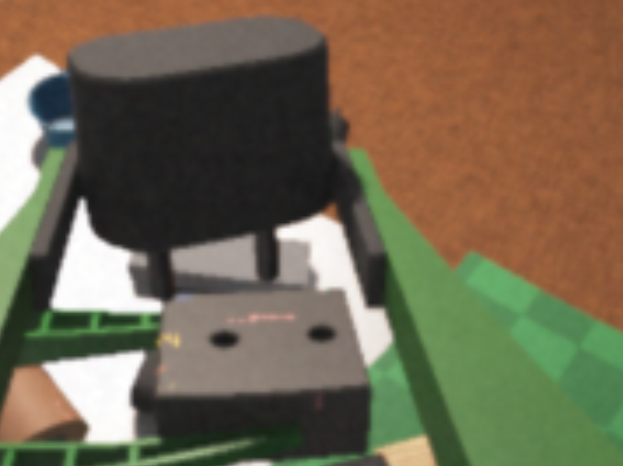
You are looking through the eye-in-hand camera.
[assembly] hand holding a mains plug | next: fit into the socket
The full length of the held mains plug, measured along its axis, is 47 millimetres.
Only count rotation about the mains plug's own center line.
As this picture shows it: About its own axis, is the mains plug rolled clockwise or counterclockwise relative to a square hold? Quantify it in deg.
Counterclockwise, 15 degrees
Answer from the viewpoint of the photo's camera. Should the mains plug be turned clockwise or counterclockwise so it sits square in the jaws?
Clockwise
